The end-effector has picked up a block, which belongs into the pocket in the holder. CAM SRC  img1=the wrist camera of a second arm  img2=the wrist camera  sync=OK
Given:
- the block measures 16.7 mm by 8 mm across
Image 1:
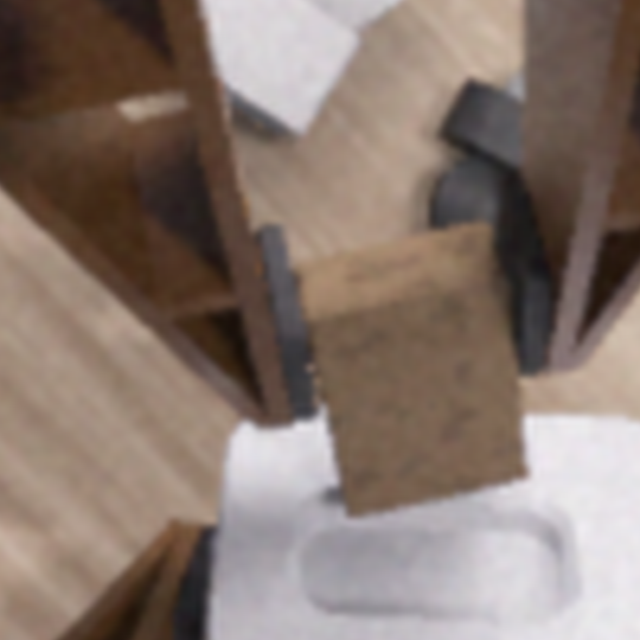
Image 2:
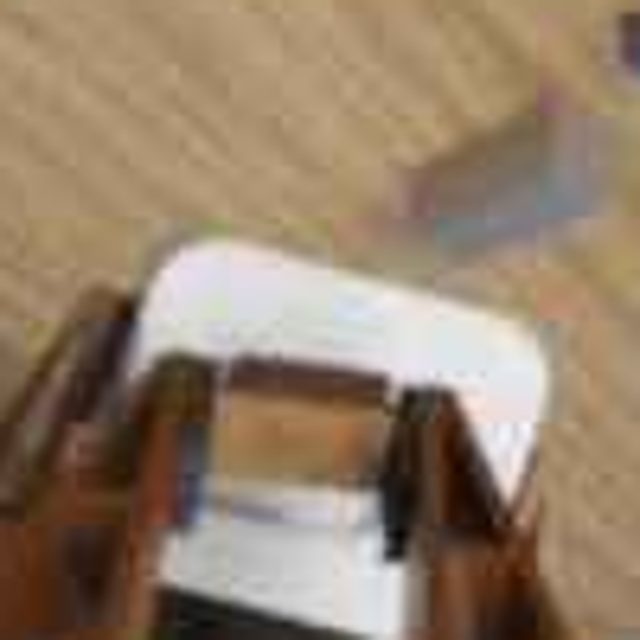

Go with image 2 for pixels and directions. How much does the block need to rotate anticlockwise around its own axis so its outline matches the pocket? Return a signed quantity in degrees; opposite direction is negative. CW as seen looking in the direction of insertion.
-10
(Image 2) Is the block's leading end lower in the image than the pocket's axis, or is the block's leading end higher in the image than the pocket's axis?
higher
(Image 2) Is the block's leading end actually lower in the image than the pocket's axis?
no
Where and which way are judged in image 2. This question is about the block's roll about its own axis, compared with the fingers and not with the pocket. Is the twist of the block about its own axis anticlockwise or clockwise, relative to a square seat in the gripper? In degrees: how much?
0°
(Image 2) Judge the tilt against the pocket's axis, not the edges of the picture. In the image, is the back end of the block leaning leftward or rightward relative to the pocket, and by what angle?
Leftward, 12°
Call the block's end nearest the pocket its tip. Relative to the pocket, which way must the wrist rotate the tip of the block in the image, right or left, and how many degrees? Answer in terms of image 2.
Left, 12 degrees
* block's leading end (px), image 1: [432, 475]
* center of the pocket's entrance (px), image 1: [434, 551]
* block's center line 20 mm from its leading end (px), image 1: [401, 298]
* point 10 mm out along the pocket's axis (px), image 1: [442, 465]
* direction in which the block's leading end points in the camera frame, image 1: [0.17, 0.71, 0.68]
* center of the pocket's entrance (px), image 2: [289, 455]
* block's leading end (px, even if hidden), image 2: [310, 397]
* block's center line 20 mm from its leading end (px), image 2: [299, 436]
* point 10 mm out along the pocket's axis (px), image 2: [302, 478]
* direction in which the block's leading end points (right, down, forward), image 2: [0.16, -0.13, 0.98]
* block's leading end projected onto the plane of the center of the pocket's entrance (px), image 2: [306, 392]
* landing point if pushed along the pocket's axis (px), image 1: [430, 498]
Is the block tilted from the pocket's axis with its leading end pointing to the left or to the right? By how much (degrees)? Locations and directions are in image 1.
right, 11°
